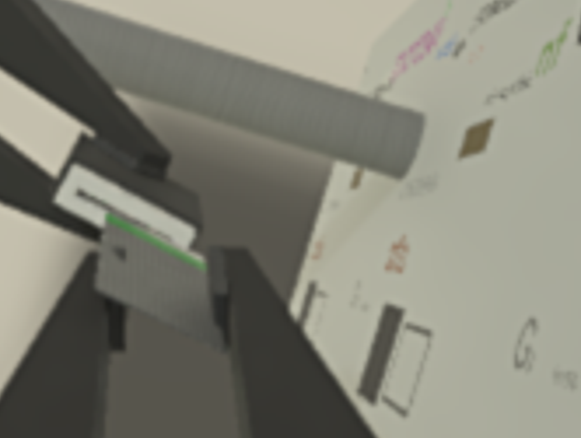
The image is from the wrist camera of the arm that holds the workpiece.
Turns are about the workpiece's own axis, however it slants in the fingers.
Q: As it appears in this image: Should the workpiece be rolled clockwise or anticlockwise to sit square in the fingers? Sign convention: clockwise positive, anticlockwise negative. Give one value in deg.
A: -29.6
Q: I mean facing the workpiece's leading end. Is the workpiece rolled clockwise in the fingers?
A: No
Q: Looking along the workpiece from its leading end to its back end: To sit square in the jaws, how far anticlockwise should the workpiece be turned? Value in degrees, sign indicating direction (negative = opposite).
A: -29.6
